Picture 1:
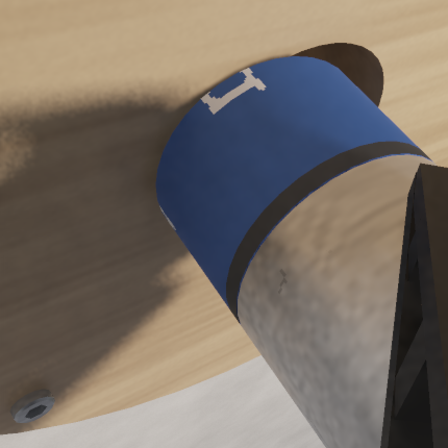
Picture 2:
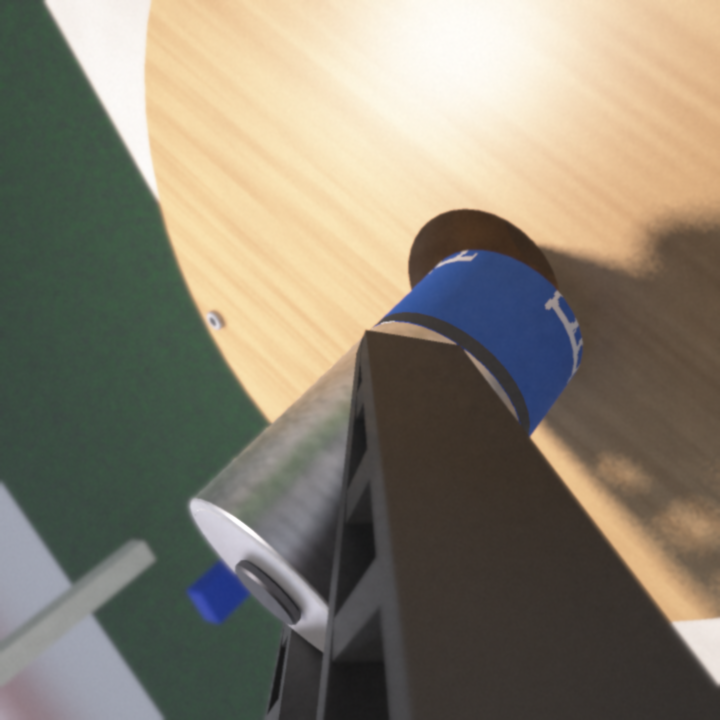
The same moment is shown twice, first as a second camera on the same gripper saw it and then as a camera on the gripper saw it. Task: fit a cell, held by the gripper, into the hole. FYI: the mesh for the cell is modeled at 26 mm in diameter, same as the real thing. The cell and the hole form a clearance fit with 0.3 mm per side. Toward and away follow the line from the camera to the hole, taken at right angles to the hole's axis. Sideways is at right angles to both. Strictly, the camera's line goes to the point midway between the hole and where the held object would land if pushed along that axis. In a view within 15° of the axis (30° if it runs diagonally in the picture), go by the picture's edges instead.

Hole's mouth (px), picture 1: [295, 131]
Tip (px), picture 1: [262, 151]
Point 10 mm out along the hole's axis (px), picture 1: [343, 188]
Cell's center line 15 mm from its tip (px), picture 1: [334, 236]
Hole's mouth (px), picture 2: [478, 291]
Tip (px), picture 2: [500, 323]
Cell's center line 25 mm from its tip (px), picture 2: [404, 434]
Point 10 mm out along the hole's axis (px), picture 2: [443, 321]
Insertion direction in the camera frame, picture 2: [0.62, -0.50, 0.60]
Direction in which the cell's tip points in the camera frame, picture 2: [0.62, -0.60, 0.51]
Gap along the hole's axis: 2 mm
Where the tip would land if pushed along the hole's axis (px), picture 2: [506, 318]
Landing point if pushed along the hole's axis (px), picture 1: [254, 141]

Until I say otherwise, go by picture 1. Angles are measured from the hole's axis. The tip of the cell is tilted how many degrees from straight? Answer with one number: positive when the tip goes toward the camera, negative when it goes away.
-8°

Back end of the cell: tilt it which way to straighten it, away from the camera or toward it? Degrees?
Away from the camera, 8°

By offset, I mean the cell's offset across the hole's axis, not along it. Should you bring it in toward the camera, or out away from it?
Out away from it

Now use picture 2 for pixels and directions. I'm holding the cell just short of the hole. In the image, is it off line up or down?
down

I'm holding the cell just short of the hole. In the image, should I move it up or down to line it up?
up
